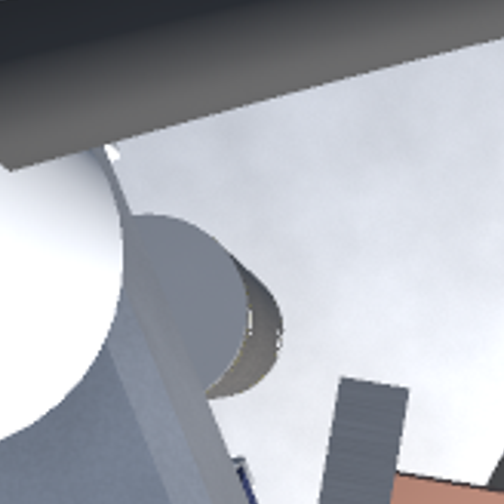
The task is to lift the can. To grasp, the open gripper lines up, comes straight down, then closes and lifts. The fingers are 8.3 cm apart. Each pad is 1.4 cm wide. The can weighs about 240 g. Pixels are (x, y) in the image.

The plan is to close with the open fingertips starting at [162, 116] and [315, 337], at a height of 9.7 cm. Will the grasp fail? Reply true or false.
true
